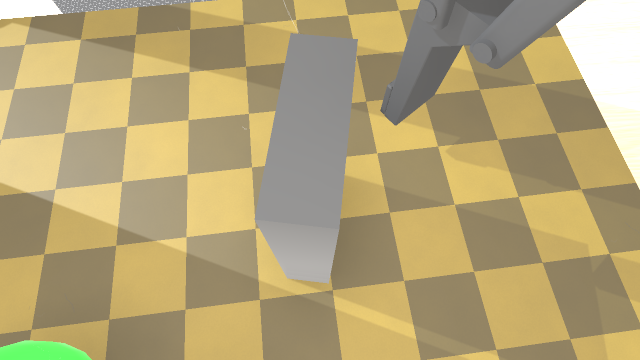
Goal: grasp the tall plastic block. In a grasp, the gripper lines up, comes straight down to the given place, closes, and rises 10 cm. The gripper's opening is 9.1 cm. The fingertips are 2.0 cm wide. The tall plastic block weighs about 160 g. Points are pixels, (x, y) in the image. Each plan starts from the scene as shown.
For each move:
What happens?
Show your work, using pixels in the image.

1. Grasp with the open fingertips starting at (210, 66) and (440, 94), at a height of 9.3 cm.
Way in: clear.
The fingers overlap it by 2.0 cm from their tips.
Width at the pads: 2.3 cm
Once gripped, the pads press on it head-on.
Weight: about 160 g
Center of mass: (314, 187), 3.0 cm horizontally from the middle of where it's gripped
The pads can hold that.
Answer: It's held firmly, and lifts cleanly.

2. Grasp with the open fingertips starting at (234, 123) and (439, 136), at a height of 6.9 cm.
Way in: clear.
The fingers overlap it by 4.4 cm from their tips.
Width at the pads: 2.5 cm
Once gripped, the pads press on it head-on.
Weight: about 160 g
Center of mass: (314, 187), 2.3 cm horizontally from the middle of where it's gripped
The pads can hold that.
Answer: It's held firmly, and lifts cleanly.

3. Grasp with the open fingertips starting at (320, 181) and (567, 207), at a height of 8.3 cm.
Way in: a finger hits the tall plastic block at (316, 170).
Answer: A finger hits the tall plastic block on the way in.
